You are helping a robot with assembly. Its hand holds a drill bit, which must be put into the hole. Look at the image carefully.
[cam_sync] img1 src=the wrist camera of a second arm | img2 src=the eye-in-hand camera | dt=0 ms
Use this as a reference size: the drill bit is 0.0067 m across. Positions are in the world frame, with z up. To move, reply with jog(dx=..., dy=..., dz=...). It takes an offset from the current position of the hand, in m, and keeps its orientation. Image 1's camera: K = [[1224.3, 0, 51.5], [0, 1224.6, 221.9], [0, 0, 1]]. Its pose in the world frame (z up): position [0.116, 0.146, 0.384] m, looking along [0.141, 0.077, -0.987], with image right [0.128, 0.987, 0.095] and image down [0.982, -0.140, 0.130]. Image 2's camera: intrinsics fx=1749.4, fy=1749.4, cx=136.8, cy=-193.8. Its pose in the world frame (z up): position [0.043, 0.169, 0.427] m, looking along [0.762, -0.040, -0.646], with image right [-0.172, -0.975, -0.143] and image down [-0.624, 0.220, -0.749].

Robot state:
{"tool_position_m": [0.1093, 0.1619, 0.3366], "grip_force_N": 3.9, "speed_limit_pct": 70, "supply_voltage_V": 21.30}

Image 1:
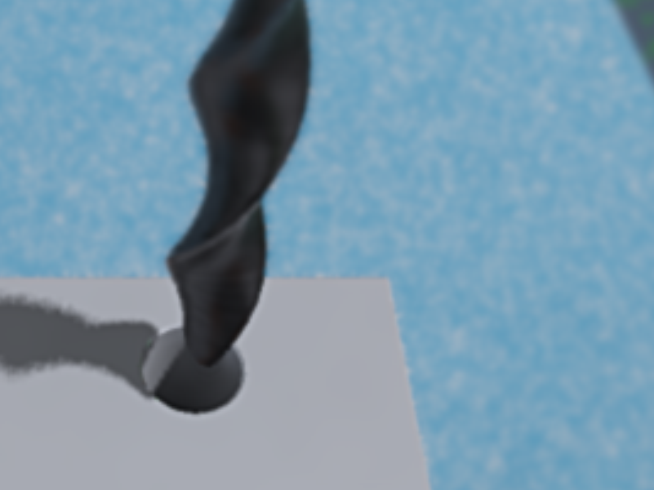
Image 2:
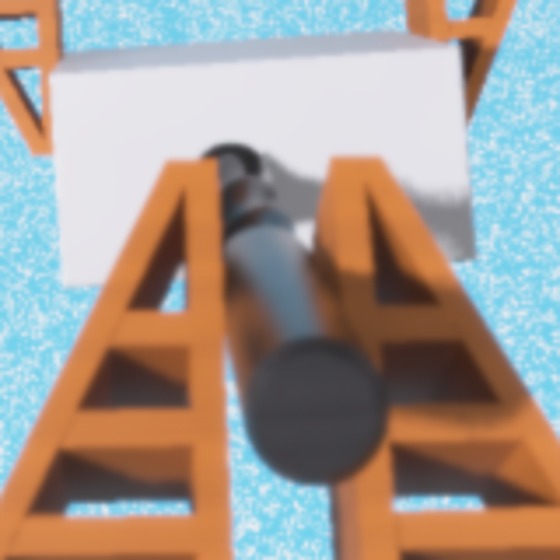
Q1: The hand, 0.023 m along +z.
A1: jog(dx=0.0000, dy=0.0000, dz=0.0230)
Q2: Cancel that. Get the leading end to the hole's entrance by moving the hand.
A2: jog(dx=0.0040, dy=-0.0004, dz=-0.0042)
